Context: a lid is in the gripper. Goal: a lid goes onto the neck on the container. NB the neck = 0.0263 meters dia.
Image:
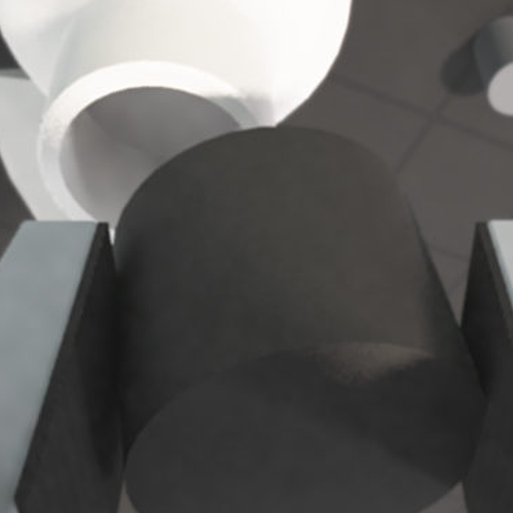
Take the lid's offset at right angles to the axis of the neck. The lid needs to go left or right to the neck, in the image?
Left
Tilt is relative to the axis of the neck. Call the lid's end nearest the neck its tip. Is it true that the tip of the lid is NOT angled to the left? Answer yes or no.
no
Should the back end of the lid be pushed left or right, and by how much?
Left, 7.0°
